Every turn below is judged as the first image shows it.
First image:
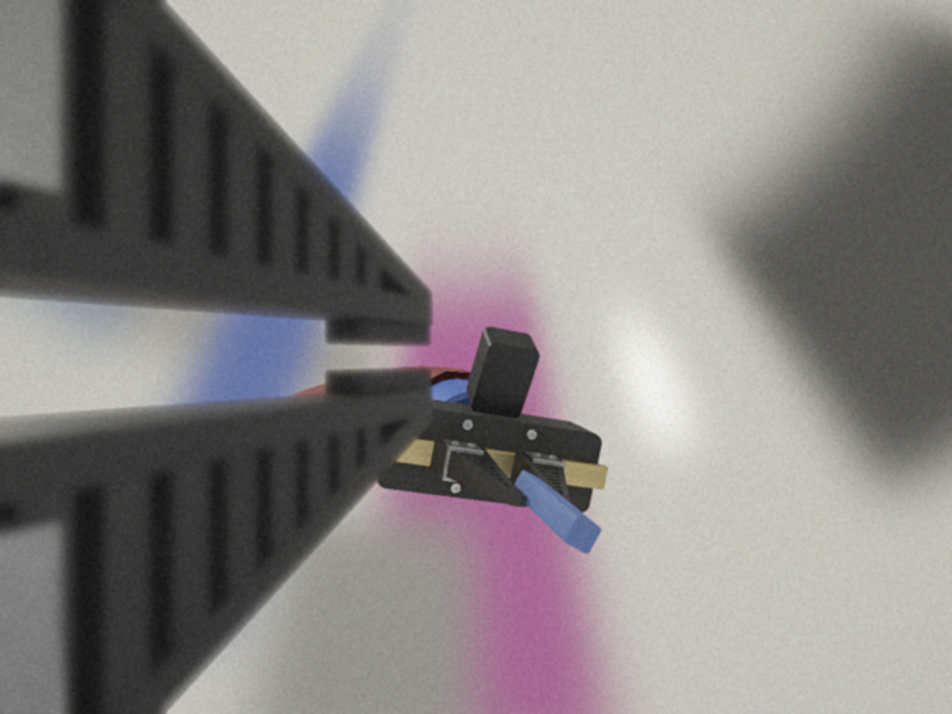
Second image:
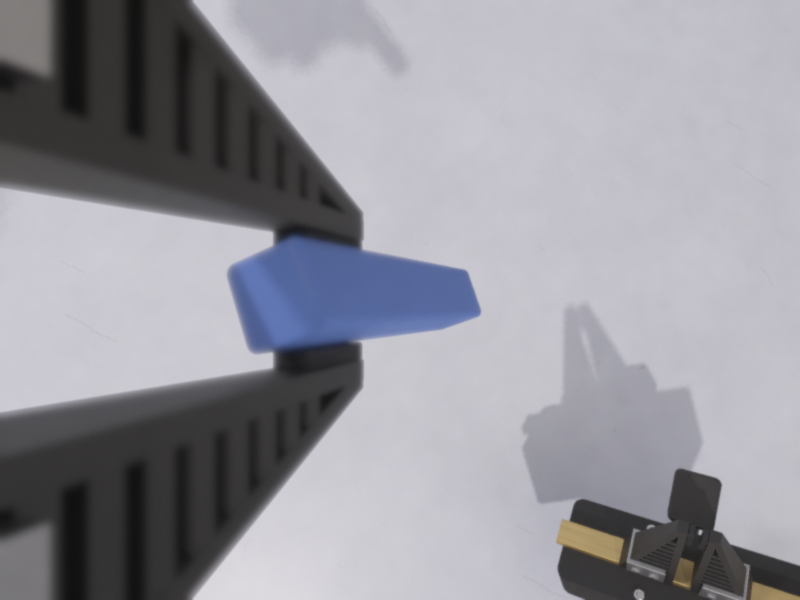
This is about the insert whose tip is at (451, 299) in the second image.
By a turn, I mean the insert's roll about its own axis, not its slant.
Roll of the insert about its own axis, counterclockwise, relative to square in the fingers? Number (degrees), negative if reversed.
-20
